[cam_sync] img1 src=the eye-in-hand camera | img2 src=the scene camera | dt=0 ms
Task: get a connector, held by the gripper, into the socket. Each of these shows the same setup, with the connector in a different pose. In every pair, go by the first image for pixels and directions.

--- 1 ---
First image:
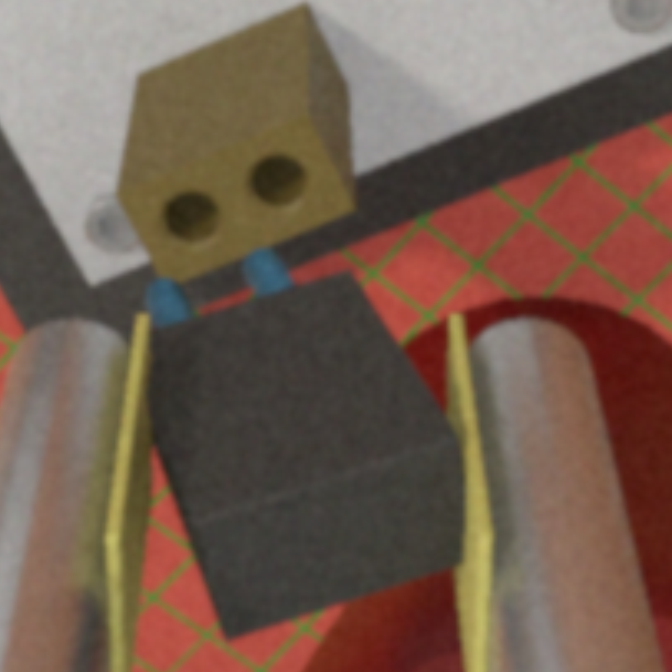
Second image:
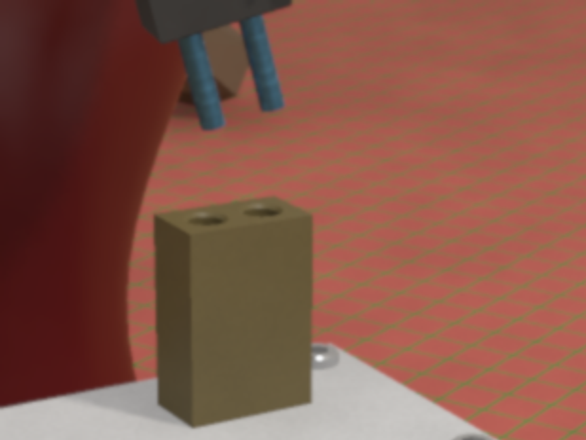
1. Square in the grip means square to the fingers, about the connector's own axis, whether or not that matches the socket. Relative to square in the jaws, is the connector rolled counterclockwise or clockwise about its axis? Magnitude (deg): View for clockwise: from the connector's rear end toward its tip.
Counterclockwise, 12°

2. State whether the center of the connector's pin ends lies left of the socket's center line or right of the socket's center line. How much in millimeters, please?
Left, 1.3 mm

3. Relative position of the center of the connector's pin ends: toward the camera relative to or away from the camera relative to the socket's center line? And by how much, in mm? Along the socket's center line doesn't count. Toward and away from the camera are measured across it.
Away, 0.8 mm

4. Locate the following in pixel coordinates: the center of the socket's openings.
x=235, y=202

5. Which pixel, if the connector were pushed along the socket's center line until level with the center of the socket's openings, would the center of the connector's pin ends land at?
x=219, y=209

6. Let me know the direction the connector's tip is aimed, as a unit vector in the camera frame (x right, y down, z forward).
[-0.24, -0.29, 0.93]

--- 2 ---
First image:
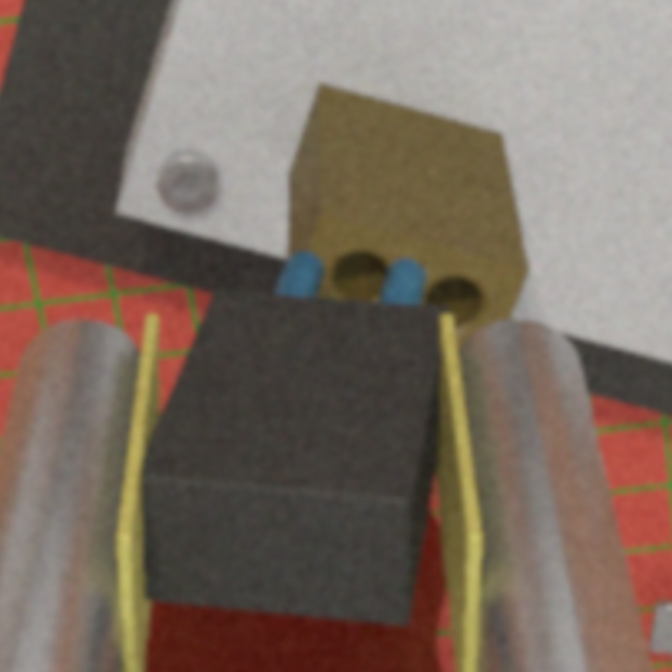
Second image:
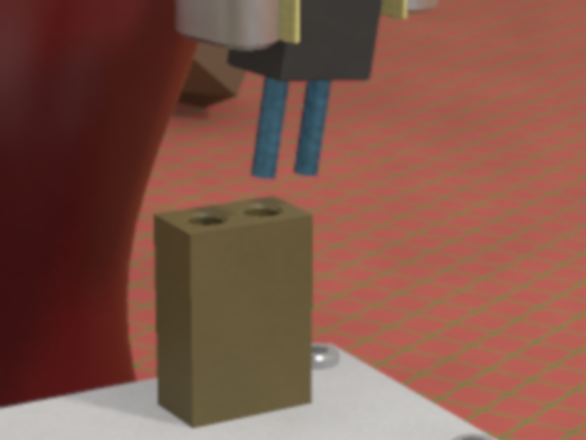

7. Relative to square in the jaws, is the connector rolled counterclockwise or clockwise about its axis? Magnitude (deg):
0°

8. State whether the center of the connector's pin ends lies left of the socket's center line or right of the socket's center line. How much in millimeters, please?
Left, 4.0 mm

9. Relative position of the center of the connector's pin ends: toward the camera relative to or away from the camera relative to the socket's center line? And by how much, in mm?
Toward, 5.0 mm

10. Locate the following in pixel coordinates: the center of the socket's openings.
x=407, y=292

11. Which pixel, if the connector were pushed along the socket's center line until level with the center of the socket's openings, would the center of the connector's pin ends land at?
x=354, y=241

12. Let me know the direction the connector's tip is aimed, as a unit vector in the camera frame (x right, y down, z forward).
[0.16, -0.33, 0.93]

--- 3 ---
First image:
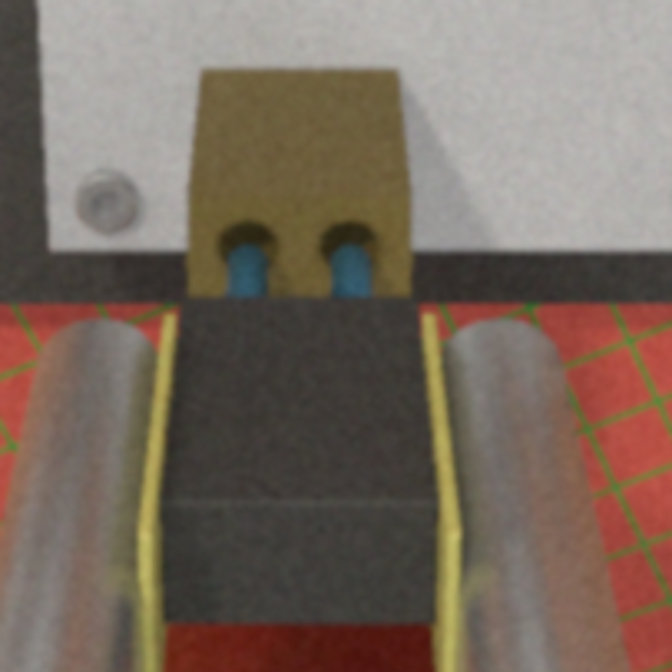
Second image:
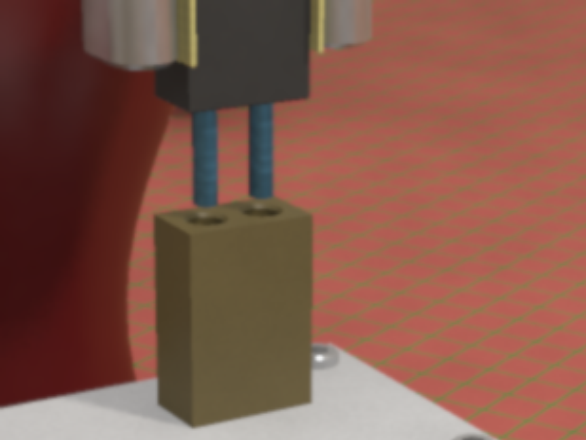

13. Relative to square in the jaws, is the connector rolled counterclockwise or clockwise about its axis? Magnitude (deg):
0°

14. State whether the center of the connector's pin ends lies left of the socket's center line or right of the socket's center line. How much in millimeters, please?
0.0 mm

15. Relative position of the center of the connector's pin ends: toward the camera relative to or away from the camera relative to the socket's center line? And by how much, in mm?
0.0 mm

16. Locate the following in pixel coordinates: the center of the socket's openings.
x=299, y=251

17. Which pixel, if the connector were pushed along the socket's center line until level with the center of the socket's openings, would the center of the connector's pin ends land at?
x=299, y=251

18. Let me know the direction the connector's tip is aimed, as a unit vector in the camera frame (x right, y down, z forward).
[0.00, -0.36, 0.93]

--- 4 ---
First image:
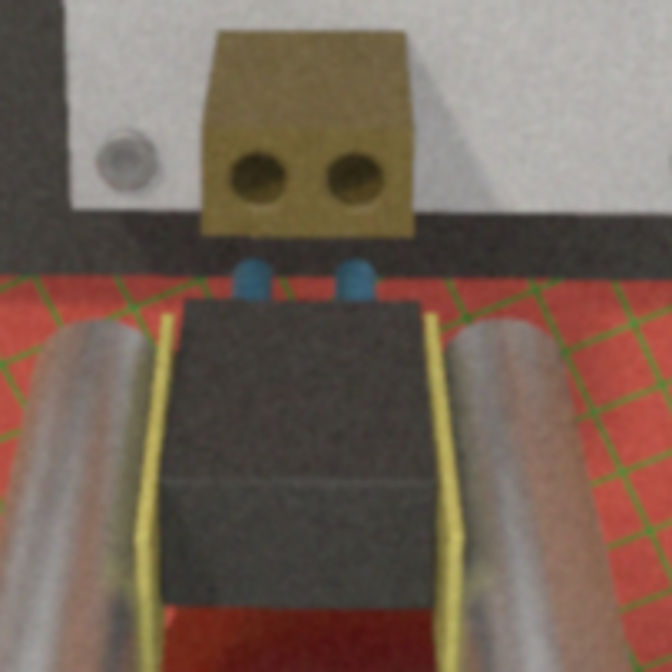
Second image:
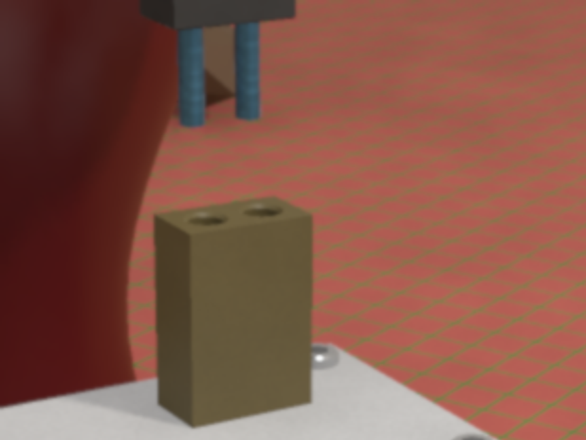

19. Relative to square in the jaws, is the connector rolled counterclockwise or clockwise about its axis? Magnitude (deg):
0°

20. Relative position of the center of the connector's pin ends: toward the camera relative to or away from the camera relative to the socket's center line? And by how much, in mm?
Away, 3.4 mm

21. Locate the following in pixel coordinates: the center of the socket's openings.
x=307, y=182

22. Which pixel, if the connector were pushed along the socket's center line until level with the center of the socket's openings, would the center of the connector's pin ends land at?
x=306, y=220

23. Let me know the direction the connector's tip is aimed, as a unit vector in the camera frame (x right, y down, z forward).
[0.01, -0.30, 0.95]

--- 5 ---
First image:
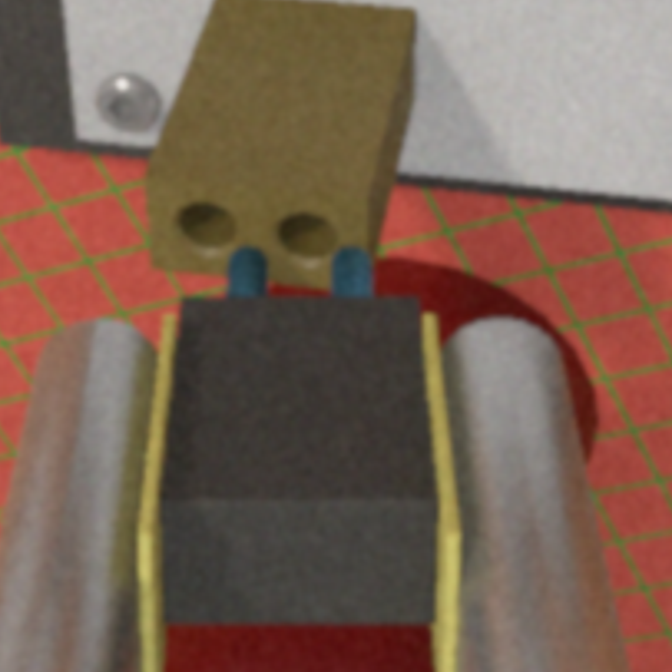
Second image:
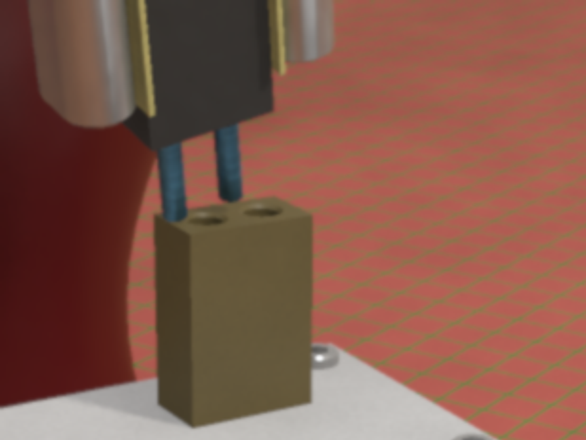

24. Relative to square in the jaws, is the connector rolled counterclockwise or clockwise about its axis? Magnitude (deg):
0°

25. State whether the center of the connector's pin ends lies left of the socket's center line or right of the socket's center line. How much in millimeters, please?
Right, 3.9 mm

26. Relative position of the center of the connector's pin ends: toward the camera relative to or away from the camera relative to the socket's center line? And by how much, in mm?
Away, 0.3 mm

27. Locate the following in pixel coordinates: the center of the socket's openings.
x=256, y=234

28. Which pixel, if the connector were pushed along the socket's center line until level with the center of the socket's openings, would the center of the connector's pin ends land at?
x=302, y=252

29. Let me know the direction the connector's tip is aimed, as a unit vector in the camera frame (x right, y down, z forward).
[0.00, -0.36, 0.93]

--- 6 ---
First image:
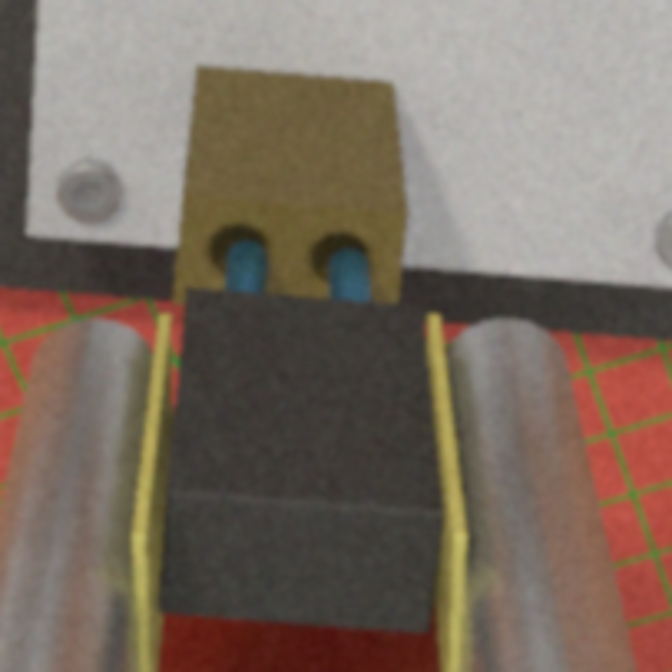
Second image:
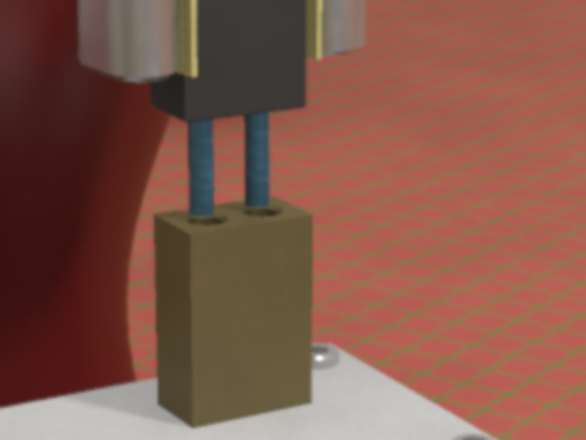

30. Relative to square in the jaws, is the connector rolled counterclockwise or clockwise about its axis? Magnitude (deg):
Clockwise, 5°

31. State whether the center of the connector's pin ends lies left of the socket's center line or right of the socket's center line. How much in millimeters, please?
Right, 0.7 mm

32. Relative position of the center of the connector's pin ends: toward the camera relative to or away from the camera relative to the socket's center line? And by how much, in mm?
Toward, 0.1 mm

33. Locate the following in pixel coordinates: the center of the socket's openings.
x=289, y=259

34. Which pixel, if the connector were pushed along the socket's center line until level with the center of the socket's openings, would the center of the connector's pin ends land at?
x=298, y=257

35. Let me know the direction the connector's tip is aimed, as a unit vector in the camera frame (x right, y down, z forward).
[0.00, -0.37, 0.93]
